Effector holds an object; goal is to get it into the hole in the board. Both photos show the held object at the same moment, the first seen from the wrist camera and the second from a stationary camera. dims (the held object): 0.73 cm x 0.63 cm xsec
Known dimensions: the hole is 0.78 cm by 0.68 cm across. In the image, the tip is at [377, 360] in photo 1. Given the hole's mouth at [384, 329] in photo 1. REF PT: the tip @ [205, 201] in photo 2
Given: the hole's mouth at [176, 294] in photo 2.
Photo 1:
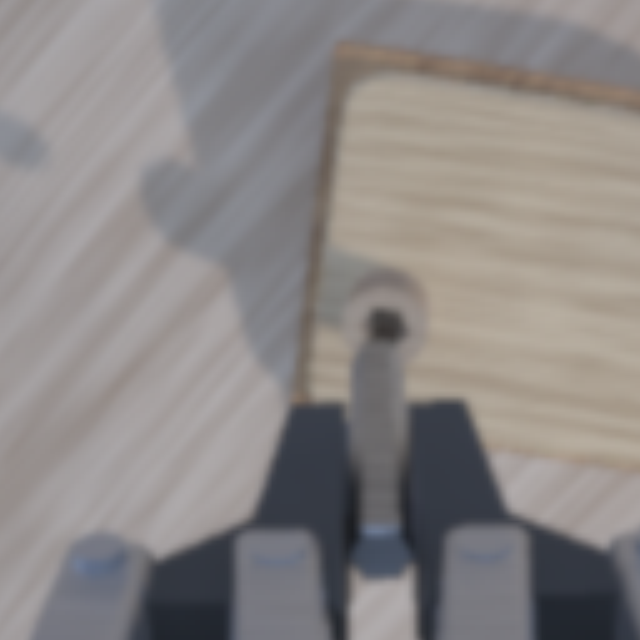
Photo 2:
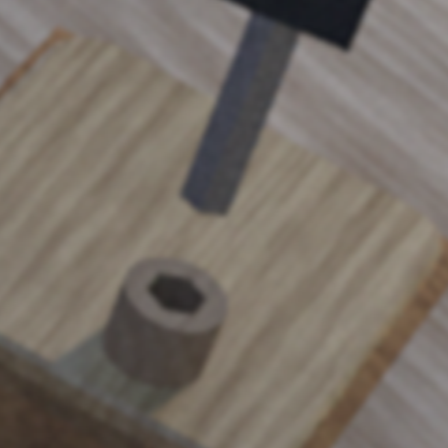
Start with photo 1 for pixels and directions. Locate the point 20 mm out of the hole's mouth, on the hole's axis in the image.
[372, 382]
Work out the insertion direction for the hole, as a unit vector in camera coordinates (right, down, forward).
[0.09, -0.38, 0.92]
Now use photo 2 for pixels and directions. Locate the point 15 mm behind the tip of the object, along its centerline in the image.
[245, 101]
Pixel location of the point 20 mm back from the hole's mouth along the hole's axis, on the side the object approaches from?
[225, 172]
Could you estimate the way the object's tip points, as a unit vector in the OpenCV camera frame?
[-0.35, 0.79, 0.50]
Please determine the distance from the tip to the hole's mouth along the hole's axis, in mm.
15 mm
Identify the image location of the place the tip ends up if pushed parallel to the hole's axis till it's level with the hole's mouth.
[169, 290]
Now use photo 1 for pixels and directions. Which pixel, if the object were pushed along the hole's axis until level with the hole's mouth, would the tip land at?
[385, 323]
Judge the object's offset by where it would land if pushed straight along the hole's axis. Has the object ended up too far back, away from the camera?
No
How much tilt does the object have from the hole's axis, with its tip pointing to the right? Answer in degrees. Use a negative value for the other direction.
-5
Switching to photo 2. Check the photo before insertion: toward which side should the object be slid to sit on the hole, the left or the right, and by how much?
The right, 1 mm
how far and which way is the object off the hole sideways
1 mm left
